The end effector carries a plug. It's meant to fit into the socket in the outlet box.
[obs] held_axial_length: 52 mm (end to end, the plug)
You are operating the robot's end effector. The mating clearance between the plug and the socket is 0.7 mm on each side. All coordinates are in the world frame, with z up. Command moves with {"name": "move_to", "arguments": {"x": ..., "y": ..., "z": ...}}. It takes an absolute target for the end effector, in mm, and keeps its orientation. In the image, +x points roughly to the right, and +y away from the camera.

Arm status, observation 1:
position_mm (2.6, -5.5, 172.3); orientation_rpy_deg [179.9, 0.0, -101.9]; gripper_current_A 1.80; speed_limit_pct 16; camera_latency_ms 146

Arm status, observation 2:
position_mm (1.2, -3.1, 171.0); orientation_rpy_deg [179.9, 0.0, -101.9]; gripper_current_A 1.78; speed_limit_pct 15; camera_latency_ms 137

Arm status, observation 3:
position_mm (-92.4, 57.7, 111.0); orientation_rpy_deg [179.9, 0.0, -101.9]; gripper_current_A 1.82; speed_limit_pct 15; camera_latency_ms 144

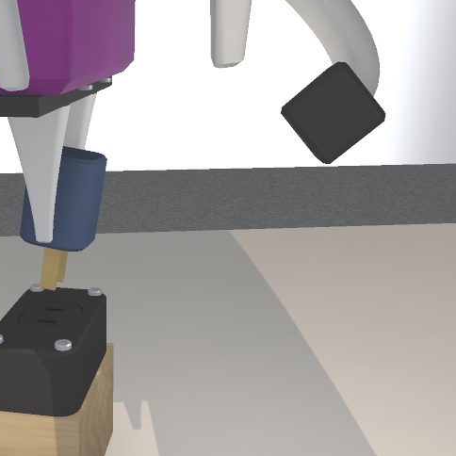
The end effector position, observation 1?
(2.6, -5.5, 172.3)
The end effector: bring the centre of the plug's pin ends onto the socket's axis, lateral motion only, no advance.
{"name": "move_to", "arguments": {"x": -93.1, "y": 56.7, "z": 111.0}}
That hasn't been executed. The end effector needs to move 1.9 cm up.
{"name": "move_to", "arguments": {"x": -92.4, "y": 57.7, "z": 130.0}}
